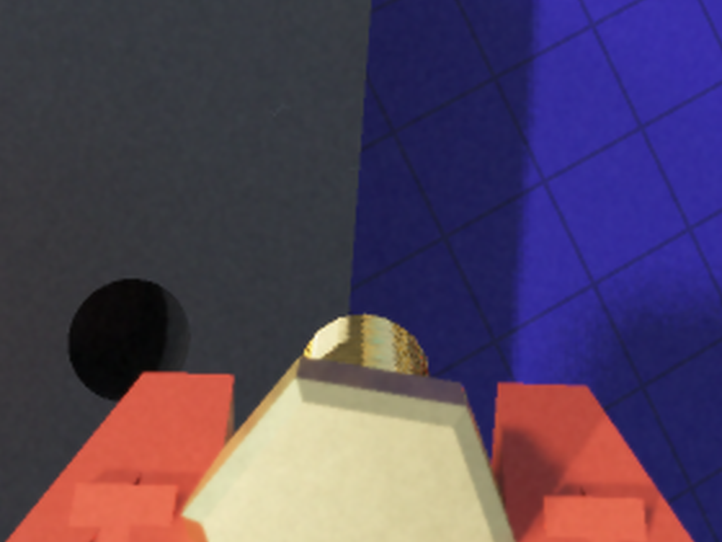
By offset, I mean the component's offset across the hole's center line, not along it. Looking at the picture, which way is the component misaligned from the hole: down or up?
Up
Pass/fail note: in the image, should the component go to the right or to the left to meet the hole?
To the left
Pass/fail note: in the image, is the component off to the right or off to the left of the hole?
Off to the right
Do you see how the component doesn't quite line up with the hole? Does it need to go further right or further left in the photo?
It needs to go further left.
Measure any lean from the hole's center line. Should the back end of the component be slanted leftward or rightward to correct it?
It should be slanted rightward.
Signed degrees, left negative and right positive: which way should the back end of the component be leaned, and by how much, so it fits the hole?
+13.9°
